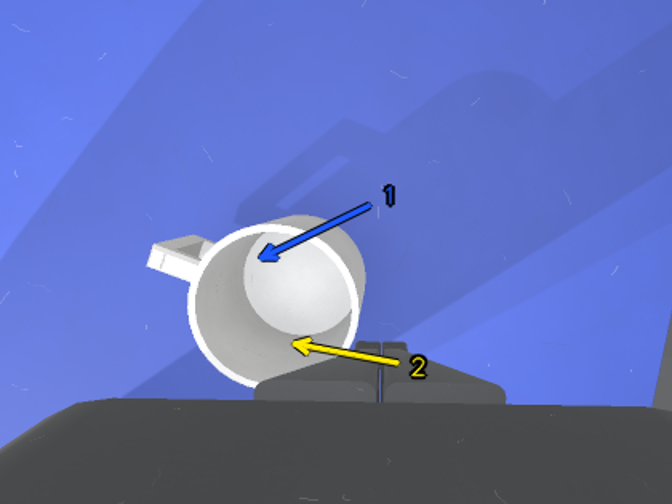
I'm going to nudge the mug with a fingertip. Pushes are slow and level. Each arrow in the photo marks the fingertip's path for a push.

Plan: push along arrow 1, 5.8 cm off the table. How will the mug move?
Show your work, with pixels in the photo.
The push goes from [368, 205] to [262, 257].
In the photo, it goes mostly left.
The center of mass is at [283, 285]. Projected to the push's height, it's at [274, 293].
The push's line passes above the center of mass.
Pushing left, above the center of mass, turns it counterclockwise.
Answer: It slides, and turns counterclockwise by about 30° (seen from above).
